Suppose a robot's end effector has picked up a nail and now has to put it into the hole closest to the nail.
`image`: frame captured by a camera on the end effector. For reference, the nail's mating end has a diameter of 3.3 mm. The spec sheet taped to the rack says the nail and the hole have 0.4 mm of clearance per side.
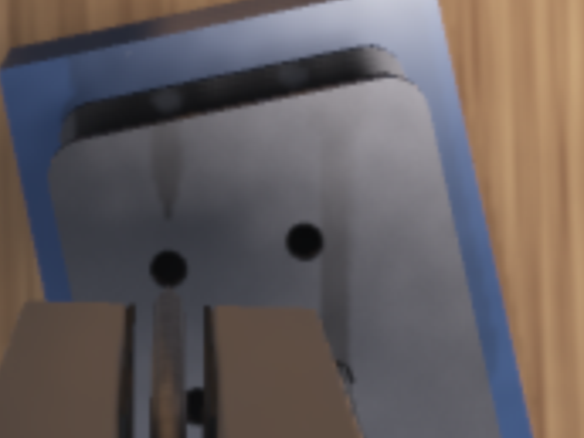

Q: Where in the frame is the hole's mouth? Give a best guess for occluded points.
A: [168, 269]

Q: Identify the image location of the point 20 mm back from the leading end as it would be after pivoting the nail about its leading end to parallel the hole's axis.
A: [167, 370]

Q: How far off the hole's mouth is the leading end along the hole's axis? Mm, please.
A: 6 mm

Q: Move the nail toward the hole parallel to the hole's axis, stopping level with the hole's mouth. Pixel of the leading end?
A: [169, 269]

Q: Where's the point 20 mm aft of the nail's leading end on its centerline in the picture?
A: [168, 370]

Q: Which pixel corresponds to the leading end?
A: [168, 289]

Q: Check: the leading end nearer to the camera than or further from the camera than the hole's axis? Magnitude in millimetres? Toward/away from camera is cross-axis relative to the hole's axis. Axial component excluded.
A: 0 mm

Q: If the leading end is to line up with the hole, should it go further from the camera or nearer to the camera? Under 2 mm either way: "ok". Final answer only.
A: ok
